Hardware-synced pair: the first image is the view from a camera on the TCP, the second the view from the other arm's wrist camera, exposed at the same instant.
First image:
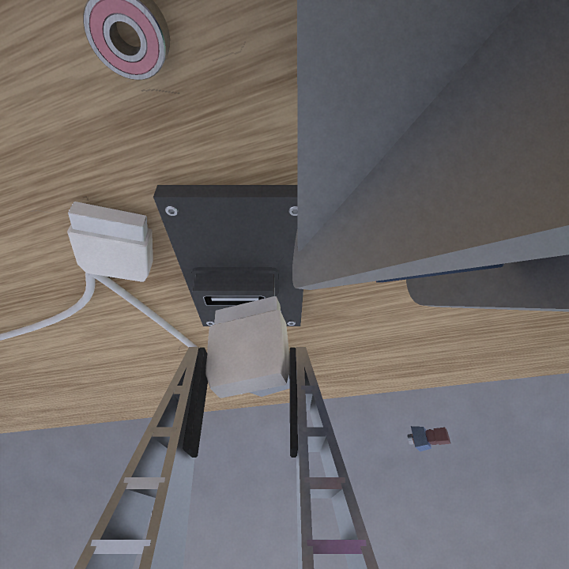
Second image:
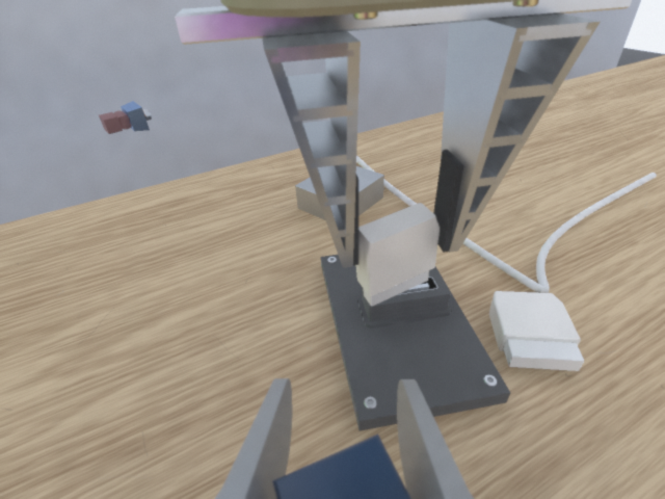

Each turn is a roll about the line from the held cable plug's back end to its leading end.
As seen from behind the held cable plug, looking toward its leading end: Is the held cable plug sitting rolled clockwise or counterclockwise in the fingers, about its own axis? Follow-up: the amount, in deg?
counterclockwise, 15°
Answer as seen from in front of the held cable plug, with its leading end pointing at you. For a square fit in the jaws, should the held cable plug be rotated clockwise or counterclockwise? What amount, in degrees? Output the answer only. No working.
counterclockwise, 15°
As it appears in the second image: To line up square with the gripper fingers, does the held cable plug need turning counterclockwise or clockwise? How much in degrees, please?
clockwise, 15°
